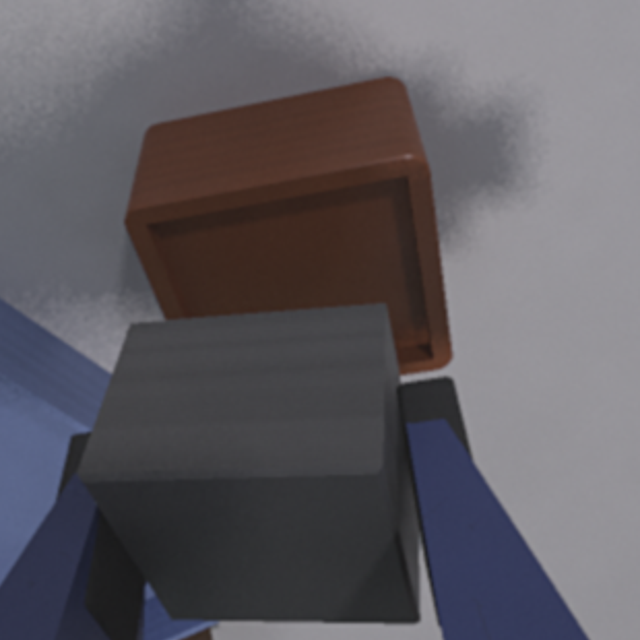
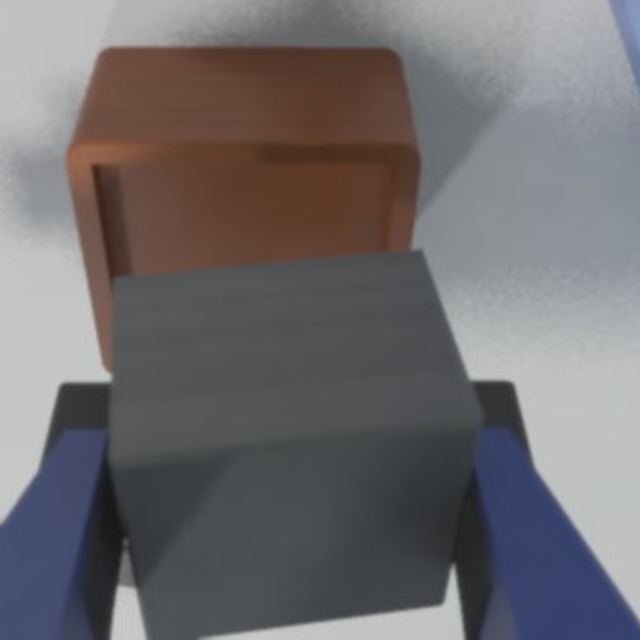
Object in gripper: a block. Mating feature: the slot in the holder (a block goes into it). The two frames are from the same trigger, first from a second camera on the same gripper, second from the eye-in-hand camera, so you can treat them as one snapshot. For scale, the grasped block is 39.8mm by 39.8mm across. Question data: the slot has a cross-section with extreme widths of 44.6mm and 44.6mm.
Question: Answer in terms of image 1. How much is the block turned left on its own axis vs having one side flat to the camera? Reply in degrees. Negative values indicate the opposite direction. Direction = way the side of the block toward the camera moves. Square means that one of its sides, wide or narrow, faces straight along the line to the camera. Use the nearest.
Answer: +17.7

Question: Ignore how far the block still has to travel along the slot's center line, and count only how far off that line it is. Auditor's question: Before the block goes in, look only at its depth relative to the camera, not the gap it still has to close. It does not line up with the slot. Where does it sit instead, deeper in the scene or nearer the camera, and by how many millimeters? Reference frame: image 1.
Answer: Deeper in the scene, 3.1 mm

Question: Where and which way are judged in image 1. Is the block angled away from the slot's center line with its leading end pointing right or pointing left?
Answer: right

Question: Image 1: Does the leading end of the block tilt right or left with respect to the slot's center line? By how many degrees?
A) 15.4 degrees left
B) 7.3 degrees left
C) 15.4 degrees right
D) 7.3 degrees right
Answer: D
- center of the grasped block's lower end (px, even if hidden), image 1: x=282, y=394
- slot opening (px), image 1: x=300, y=296
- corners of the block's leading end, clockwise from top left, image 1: x=137, y=322, x=381, y=303, x=412, y=459, x=205, y=465
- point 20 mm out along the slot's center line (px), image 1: x=304, y=380
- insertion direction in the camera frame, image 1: [-0.01, -0.62, 0.78]
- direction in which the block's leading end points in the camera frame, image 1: [0.12, -0.64, 0.76]
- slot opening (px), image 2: x=247, y=274
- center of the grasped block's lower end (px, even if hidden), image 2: x=271, y=361
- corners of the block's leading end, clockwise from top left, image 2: x=120, y=277, x=414, y=249, x=393, y=430, x=148, y=458
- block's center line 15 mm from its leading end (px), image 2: x=285, y=450
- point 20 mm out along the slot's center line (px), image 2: x=242, y=371
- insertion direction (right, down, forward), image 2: [-0.01, -0.62, 0.78]
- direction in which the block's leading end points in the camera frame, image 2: [-0.14, -0.61, 0.78]
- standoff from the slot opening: 20.3 mm
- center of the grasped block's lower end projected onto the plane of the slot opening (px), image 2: x=273, y=263
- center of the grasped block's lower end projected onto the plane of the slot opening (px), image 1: x=280, y=309

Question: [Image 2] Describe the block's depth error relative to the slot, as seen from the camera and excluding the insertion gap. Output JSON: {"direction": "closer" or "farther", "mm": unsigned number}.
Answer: {"direction": "closer", "mm": 2.6}

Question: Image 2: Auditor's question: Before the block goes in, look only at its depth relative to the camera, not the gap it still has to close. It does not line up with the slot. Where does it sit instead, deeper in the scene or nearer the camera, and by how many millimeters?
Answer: Nearer the camera, 2.6 mm
